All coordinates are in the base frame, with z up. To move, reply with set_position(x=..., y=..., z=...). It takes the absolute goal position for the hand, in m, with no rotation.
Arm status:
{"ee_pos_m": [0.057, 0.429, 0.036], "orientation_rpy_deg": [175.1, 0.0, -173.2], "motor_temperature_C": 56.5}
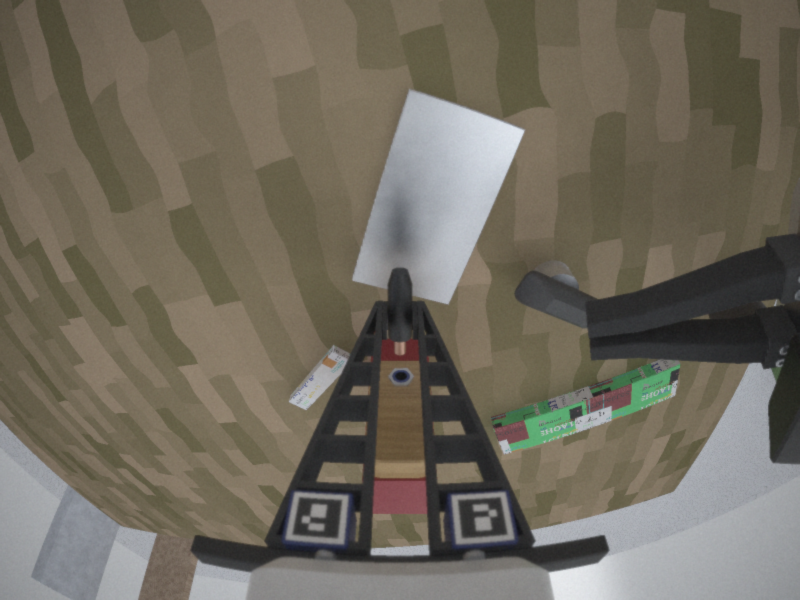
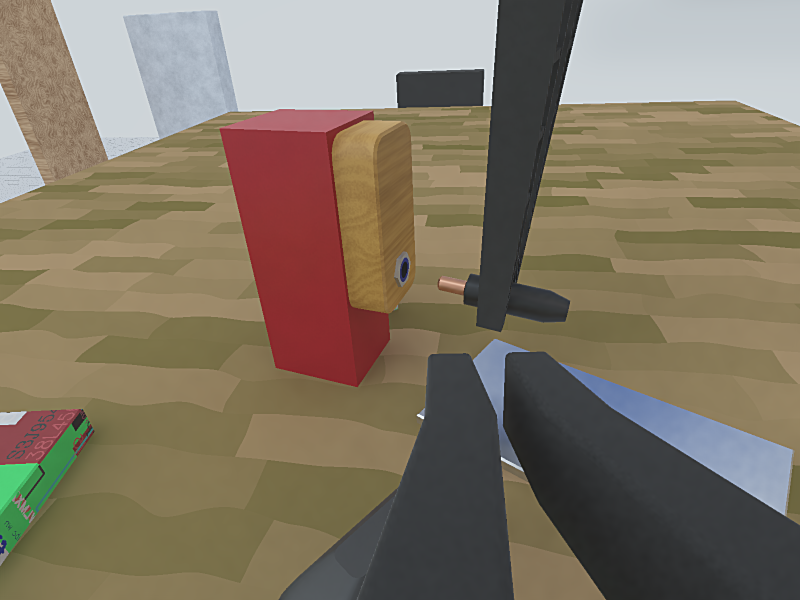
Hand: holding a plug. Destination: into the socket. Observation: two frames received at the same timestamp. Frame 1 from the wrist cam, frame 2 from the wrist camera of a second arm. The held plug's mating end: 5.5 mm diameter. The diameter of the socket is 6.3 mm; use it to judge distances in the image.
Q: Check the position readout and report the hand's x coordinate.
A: 0.057 m
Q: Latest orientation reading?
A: [175.1, 0.0, -173.2]
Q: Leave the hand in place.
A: set_position(x=0.057, y=0.429, z=0.036)
